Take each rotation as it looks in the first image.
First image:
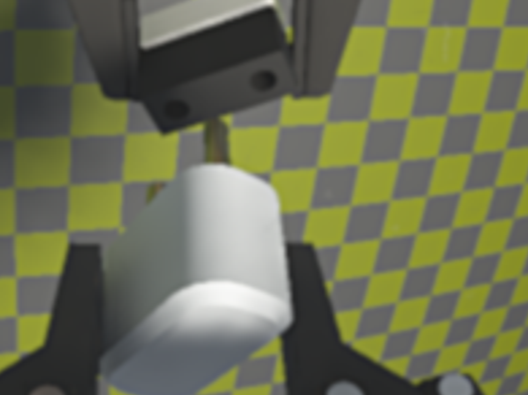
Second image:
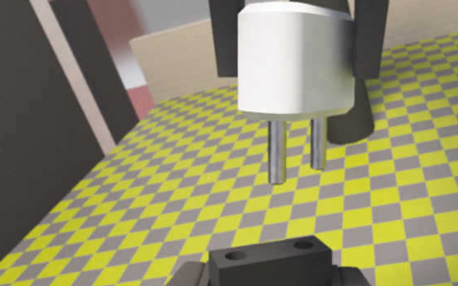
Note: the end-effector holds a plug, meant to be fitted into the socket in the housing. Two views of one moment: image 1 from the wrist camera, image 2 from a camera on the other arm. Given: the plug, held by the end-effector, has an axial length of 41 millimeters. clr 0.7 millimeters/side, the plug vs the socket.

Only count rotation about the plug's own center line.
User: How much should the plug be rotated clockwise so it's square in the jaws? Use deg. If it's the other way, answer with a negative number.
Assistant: -32
